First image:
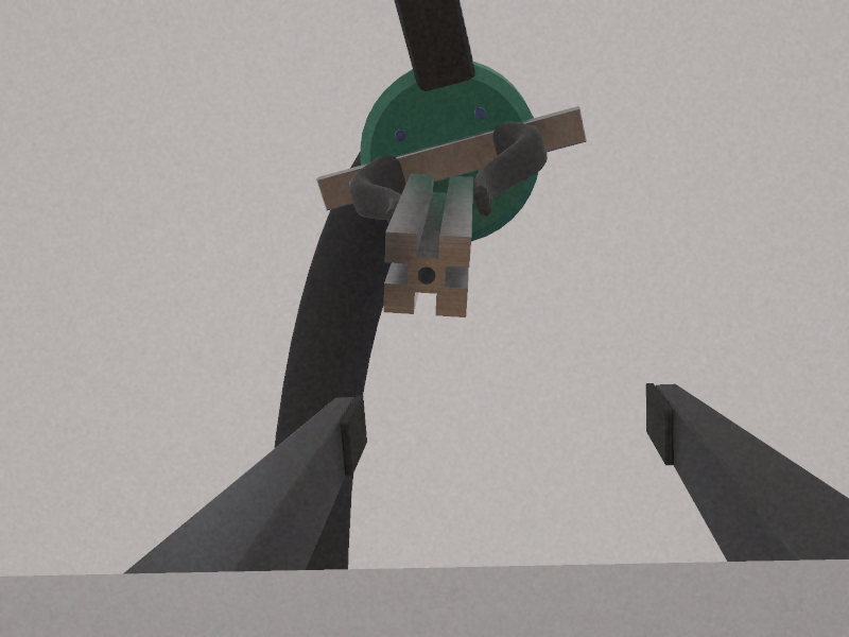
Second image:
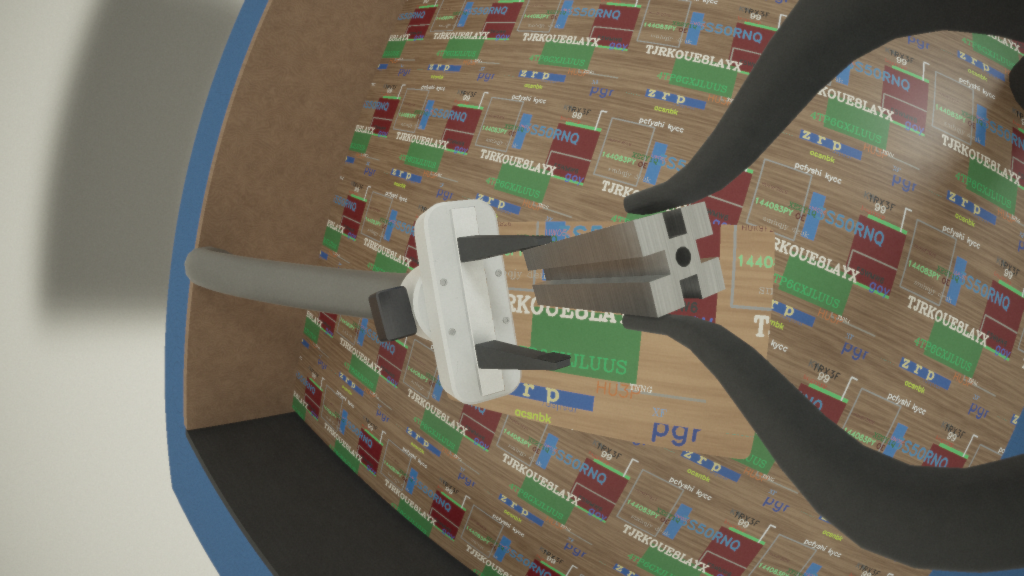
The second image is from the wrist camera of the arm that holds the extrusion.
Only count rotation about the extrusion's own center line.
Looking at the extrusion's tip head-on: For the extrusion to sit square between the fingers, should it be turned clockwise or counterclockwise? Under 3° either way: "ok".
Counterclockwise
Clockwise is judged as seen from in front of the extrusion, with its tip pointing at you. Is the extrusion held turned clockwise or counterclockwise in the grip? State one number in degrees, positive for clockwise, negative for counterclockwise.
18
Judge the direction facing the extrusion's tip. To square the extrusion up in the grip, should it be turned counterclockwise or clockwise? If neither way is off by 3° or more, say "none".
Counterclockwise
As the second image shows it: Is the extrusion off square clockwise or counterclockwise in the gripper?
Counterclockwise
